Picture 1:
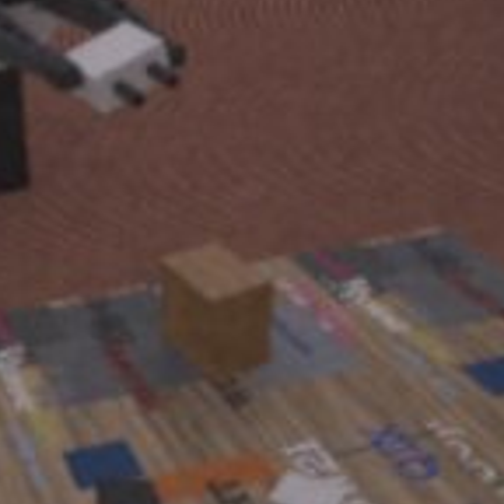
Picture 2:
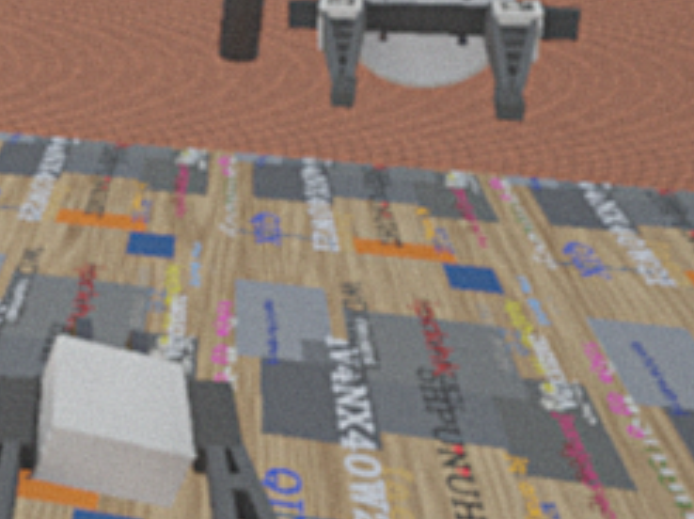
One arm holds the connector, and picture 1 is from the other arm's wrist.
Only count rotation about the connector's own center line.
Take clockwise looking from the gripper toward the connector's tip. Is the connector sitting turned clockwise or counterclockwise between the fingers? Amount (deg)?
clockwise, 17°
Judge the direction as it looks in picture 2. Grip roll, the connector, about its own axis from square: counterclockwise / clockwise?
clockwise
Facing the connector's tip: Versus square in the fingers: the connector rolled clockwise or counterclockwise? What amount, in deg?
counterclockwise, 17°
